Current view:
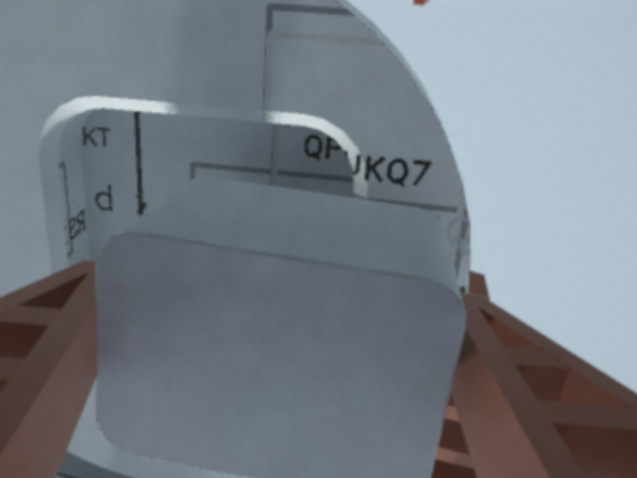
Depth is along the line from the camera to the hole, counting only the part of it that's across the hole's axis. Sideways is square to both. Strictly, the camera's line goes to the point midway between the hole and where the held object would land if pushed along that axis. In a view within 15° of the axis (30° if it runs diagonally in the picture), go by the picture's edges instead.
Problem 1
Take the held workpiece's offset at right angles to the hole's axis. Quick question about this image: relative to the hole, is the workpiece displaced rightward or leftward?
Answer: It's displaced rightward.
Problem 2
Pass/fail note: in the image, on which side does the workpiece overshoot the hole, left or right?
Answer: Right
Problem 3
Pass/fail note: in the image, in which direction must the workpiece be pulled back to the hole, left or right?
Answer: Left
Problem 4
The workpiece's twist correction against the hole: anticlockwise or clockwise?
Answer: The twist correction is anticlockwise.
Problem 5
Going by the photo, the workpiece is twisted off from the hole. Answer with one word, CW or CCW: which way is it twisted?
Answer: CW
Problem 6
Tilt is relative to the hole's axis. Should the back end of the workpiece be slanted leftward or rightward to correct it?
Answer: It should be slanted rightward.
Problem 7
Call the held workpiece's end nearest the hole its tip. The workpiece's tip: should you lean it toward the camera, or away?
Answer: toward
